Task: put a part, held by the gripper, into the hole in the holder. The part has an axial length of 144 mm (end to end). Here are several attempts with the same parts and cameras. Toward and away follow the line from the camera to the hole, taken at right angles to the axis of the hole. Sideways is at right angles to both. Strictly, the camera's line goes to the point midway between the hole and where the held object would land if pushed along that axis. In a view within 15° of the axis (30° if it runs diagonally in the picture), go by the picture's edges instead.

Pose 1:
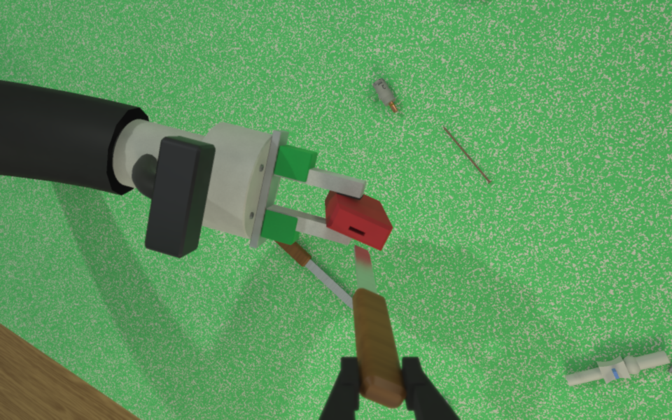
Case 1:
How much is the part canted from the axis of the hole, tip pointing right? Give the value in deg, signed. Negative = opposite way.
2
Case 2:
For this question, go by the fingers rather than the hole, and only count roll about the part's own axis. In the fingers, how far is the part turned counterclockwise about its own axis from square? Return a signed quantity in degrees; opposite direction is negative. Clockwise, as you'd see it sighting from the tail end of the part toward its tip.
-25
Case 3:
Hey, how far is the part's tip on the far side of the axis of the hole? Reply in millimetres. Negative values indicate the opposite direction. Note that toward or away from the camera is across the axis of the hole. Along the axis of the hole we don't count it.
5.6
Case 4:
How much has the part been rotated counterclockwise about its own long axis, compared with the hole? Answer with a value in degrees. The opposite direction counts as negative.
0
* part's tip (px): (361,247)
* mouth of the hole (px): (356,231)

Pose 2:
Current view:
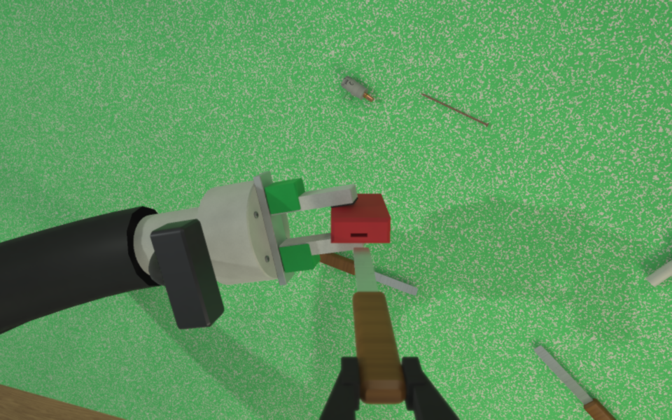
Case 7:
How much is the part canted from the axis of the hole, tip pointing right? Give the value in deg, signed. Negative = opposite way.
0
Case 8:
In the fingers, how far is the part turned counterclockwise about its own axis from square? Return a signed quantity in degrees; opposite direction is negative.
0
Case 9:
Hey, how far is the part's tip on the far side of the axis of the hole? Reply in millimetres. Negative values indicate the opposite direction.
0.0
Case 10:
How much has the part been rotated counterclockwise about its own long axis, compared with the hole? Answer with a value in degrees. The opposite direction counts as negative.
0
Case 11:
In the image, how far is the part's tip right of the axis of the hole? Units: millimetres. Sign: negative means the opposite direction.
0.0
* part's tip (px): (361,247)
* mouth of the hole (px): (359,235)

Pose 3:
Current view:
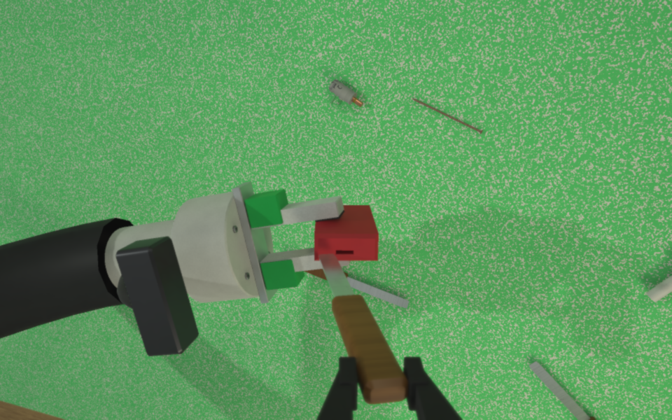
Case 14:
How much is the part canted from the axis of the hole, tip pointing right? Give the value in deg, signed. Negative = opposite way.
-9
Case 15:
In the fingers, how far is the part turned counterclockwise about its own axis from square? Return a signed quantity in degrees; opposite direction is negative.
0
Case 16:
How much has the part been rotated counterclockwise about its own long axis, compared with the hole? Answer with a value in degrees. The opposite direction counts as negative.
0
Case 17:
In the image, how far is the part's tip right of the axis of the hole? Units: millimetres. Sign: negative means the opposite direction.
-11.7
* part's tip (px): (326,254)
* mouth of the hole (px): (344,252)

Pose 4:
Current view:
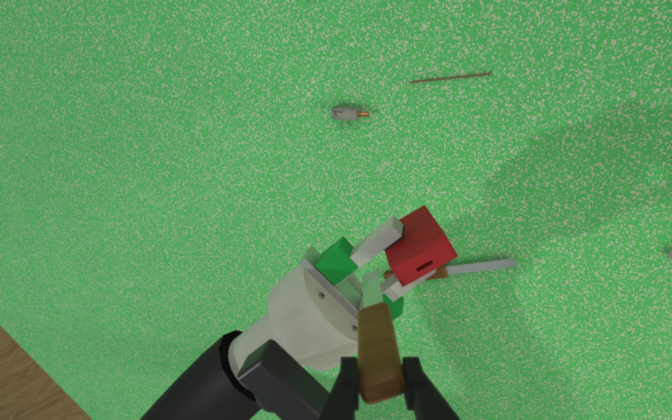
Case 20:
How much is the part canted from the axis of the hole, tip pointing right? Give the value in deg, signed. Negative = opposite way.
0
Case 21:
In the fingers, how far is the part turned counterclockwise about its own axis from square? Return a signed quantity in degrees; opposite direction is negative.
21
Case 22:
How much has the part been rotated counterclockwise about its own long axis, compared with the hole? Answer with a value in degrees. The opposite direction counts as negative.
-11
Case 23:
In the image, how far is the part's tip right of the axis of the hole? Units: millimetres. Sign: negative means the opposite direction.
-33.7
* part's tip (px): (369,273)
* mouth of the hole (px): (424,266)

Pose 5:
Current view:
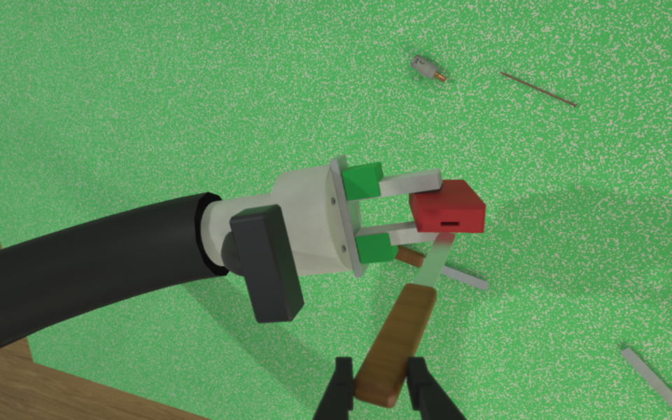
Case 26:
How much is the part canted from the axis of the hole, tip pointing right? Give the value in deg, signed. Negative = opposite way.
19
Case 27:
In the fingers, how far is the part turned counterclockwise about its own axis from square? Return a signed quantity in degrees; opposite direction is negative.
1
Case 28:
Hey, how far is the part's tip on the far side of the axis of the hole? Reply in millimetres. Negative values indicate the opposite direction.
1.4
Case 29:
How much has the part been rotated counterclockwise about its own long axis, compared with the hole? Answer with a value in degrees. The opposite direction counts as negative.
-1
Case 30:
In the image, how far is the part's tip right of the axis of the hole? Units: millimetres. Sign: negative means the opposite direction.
-3.6
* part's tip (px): (448,233)
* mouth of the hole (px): (450,224)
